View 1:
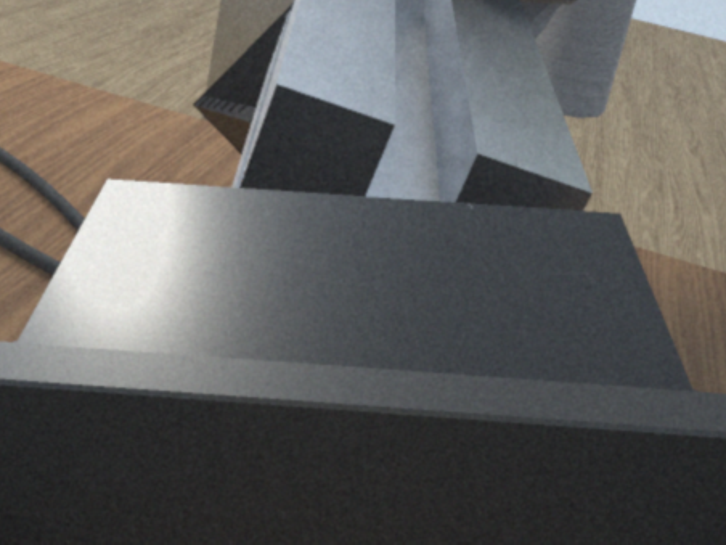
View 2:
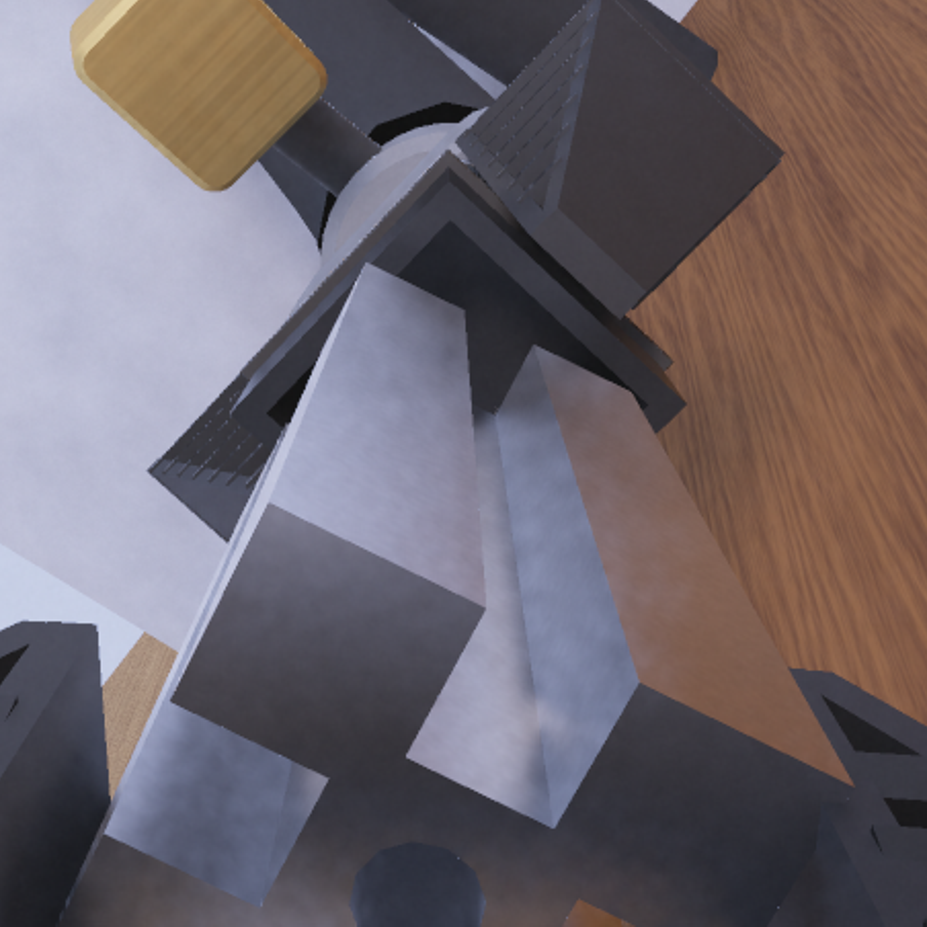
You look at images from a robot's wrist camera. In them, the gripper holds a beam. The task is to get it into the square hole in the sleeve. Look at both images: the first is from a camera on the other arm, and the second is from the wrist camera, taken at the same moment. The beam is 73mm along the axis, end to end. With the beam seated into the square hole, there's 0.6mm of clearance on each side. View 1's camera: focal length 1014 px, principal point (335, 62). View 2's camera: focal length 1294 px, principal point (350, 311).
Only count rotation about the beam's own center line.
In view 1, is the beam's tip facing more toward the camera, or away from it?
toward
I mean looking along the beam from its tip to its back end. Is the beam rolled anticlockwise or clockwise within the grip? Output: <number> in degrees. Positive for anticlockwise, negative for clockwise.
24
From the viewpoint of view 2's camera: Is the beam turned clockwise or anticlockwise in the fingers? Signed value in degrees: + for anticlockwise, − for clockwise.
-24
